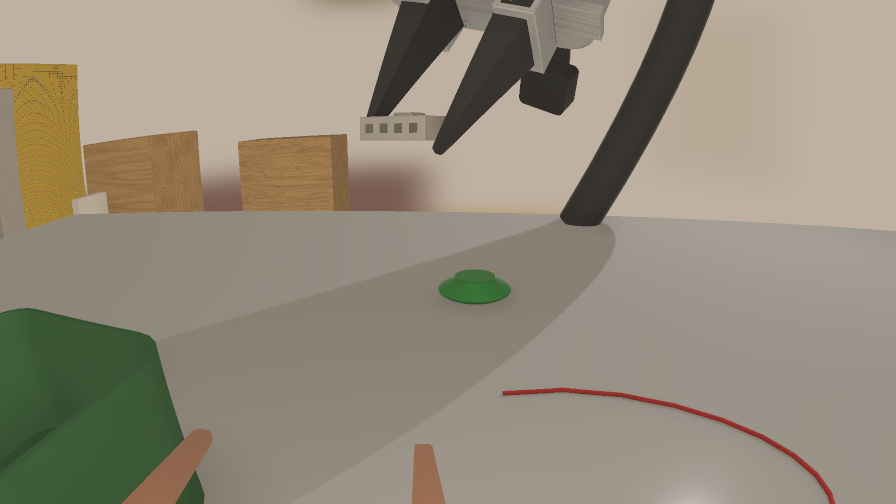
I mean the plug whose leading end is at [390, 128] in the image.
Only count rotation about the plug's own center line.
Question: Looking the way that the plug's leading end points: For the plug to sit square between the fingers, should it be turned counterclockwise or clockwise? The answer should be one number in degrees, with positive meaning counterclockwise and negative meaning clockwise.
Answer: 14
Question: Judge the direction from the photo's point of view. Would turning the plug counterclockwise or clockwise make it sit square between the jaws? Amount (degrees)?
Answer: 14° clockwise
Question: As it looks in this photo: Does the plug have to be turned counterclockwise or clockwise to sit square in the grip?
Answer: Clockwise
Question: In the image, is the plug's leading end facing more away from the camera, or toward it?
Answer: Toward
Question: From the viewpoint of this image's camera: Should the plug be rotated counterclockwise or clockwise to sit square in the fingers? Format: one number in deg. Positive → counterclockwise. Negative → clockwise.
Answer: -14
